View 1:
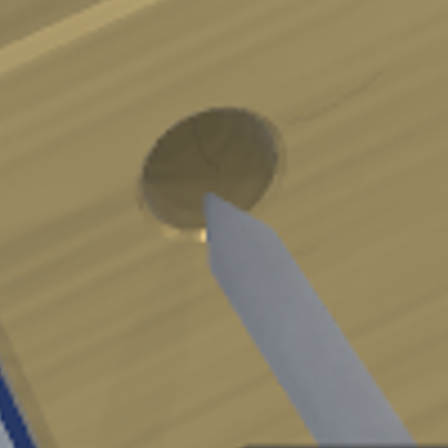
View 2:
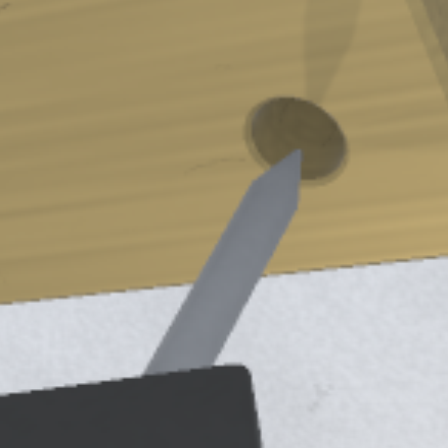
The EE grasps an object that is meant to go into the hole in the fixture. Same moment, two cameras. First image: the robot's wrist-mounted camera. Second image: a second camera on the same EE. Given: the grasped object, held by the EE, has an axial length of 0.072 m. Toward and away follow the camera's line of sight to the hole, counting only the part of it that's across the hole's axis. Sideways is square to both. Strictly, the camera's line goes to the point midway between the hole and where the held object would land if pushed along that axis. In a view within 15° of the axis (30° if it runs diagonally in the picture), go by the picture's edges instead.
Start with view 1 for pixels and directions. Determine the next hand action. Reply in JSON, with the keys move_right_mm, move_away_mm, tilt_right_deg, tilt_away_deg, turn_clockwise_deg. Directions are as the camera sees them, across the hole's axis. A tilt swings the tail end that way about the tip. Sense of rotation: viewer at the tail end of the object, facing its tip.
{"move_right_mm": 0.6, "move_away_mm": 0.1, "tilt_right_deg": -1, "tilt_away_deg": 1, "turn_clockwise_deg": 0}
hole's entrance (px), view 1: (212, 175)
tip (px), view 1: (208, 197)
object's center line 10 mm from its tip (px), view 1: (298, 338)
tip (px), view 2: (298, 152)
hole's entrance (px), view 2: (295, 142)
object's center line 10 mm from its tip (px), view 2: (236, 264)
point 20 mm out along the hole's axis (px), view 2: (165, 369)
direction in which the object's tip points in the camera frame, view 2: [0.40, -0.51, 0.76]
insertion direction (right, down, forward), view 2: [0.40, -0.49, 0.78]
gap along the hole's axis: 1.1 mm
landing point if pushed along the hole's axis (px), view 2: (304, 140)
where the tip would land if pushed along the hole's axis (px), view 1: (199, 182)
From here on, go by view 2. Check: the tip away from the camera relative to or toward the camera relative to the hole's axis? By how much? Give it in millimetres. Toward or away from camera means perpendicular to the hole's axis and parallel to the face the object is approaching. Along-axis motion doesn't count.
toward, 0.4 mm
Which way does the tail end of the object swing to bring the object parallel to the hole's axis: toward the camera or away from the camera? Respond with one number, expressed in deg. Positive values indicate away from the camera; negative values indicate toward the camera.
-1
